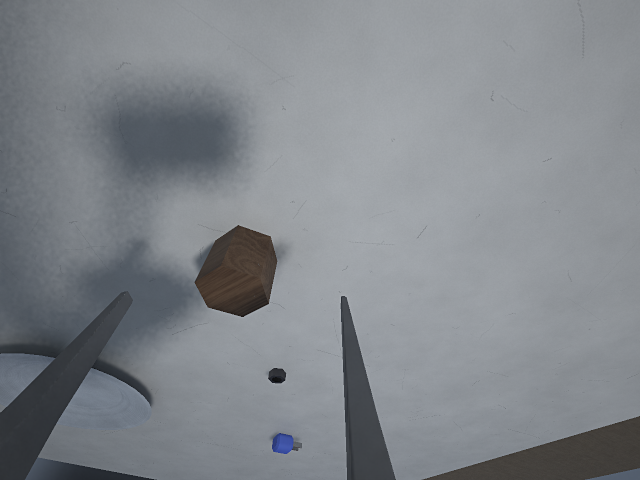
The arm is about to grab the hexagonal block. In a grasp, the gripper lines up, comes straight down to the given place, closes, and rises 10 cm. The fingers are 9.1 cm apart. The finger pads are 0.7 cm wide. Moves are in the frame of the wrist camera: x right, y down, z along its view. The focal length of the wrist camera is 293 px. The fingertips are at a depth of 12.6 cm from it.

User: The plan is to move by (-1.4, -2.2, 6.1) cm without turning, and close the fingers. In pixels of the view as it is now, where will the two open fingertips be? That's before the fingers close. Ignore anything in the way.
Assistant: (169, 243) and (311, 246)

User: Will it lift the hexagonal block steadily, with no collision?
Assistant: No

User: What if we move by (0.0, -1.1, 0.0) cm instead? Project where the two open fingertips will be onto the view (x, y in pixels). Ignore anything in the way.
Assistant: (130, 271) and (340, 275)

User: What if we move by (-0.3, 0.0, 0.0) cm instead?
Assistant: (123, 295) and (334, 300)

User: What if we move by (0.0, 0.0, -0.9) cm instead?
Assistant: (116, 300) and (343, 304)

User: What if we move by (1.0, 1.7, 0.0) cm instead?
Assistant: (154, 335) and (364, 340)

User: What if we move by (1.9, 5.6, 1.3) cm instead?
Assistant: (186, 408) and (378, 413)

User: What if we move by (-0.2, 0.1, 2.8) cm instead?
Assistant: (160, 287) and (333, 290)

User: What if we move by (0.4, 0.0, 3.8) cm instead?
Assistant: (181, 283) and (342, 286)

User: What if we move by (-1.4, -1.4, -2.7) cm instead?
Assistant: (38, 269) and (305, 274)
